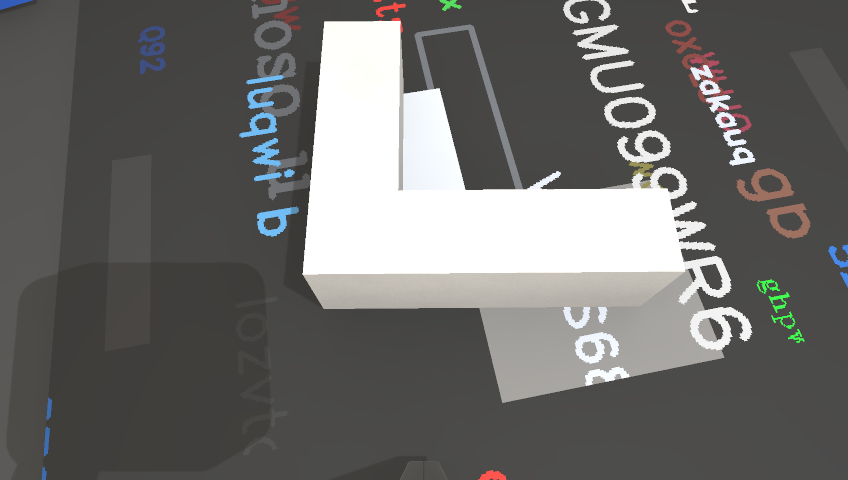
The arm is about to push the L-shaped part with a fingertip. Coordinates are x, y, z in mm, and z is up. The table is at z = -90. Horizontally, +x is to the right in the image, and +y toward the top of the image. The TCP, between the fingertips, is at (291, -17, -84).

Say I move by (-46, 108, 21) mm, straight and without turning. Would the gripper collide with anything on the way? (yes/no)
yes
